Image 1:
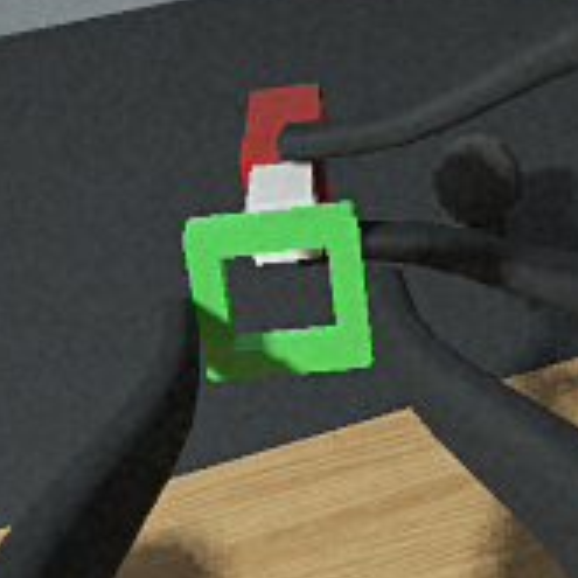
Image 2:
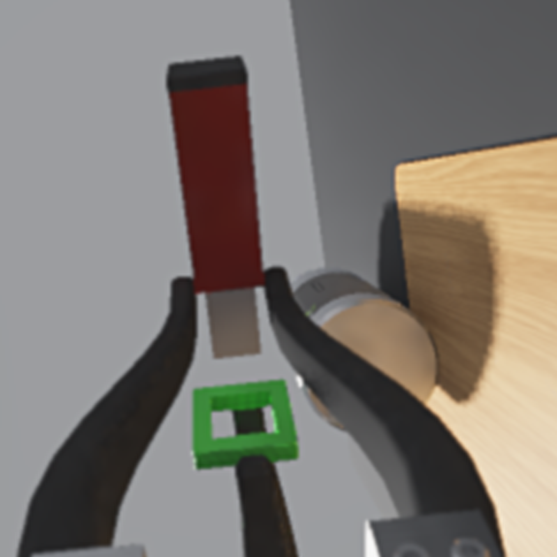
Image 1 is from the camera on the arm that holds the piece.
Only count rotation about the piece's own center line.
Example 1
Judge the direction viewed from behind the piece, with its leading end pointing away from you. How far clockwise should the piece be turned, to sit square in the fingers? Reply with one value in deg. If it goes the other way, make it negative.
0
